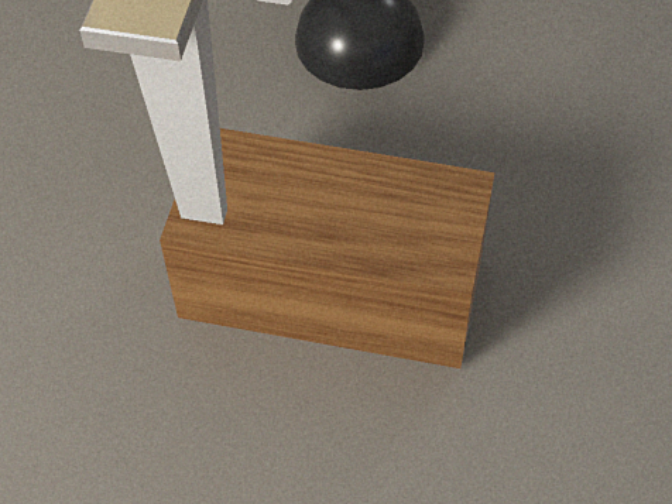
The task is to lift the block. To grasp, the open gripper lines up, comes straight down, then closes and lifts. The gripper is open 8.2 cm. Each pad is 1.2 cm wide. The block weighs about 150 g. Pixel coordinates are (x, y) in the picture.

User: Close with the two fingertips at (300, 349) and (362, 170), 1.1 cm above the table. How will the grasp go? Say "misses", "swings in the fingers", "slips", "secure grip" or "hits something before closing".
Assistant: secure grip
